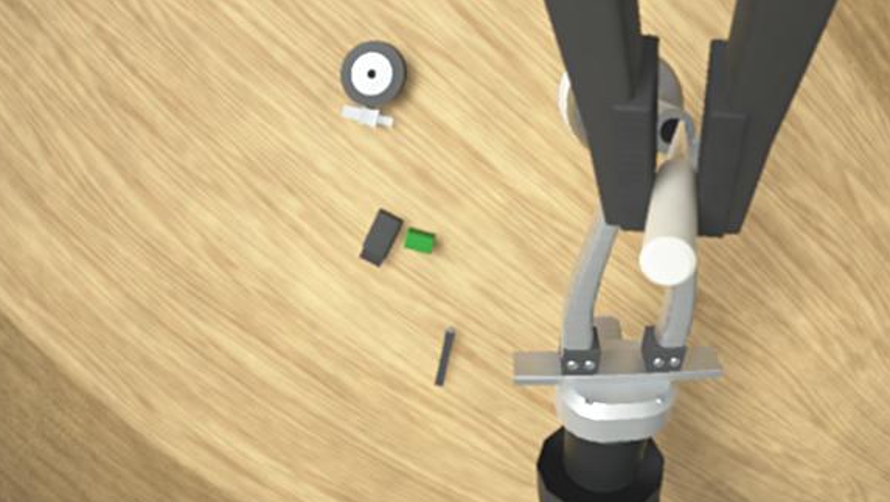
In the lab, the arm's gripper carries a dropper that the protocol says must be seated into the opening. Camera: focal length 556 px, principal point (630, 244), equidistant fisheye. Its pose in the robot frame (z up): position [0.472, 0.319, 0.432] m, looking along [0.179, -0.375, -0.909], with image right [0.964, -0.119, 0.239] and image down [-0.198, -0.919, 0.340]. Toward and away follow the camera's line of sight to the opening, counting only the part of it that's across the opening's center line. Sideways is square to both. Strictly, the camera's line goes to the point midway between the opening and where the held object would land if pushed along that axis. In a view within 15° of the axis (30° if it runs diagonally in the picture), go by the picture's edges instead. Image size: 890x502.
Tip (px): (681, 122)
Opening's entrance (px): (673, 131)
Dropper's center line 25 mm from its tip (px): (679, 148)
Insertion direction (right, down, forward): [-0.23, -0.36, 0.90]
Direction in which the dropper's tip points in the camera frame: [0.11, -0.48, 0.87]
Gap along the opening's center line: 12.8 mm
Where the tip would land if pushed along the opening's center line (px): (669, 116)

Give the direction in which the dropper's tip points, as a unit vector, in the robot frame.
[0.36, 0.10, -0.93]

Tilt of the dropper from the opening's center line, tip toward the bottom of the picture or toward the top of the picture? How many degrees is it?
16° up

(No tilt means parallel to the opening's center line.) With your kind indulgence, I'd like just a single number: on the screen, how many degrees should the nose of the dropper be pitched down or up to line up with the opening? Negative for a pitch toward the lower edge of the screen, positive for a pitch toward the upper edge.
-16°

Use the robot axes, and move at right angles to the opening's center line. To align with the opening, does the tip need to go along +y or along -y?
-y

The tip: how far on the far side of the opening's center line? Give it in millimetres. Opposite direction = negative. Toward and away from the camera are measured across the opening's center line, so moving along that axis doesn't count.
-3.7

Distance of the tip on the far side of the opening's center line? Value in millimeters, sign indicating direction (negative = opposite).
-3.7

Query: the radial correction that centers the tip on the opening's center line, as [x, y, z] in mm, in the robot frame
[0.7, -5.4, -0.1]

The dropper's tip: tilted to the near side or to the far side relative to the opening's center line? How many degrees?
14° to the far side

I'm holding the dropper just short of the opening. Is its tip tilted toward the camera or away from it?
Away from the camera.

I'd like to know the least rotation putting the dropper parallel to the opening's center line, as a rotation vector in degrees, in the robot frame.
[-5, 21, 0]
